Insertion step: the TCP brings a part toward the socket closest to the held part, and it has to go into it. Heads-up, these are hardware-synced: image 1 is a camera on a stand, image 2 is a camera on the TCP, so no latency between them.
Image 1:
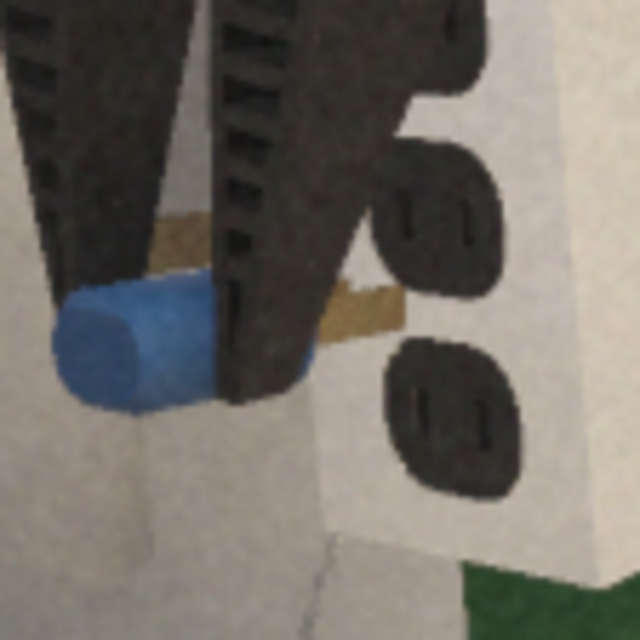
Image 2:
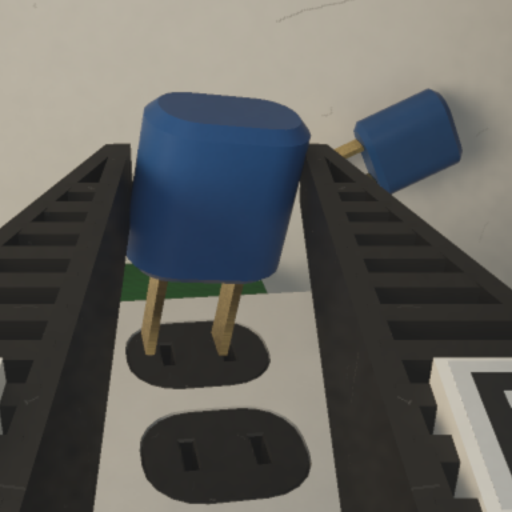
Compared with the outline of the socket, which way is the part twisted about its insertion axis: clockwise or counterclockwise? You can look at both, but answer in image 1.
It's twisted counterclockwise.
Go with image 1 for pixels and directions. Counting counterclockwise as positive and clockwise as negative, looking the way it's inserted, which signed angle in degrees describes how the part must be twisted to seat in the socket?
-2°
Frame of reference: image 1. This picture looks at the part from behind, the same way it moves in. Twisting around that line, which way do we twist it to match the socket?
Clockwise.
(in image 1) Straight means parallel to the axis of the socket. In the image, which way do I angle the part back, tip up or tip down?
Tip up
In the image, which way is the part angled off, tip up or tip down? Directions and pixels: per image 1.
Tip down
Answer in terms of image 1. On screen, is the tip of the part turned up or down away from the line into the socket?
down
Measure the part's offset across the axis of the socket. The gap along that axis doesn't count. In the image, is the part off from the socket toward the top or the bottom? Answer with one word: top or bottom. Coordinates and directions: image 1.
bottom
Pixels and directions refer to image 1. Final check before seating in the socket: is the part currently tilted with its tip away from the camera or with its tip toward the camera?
It is tilted with its tip 5° toward the camera.
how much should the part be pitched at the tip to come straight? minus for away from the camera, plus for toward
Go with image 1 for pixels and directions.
-5°
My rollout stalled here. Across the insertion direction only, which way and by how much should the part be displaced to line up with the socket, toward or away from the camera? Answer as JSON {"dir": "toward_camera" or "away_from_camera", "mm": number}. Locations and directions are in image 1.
{"dir": "away_from_camera", "mm": 5}
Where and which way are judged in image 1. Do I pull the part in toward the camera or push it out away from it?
Push it out away from the camera, 5 mm.
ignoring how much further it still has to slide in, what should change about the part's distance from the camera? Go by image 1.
make it farther
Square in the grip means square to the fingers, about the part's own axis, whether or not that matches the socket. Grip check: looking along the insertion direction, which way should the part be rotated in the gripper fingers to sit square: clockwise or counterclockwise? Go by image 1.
Clockwise
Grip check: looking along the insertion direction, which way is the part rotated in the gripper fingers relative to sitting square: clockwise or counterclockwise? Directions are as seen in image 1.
Counterclockwise
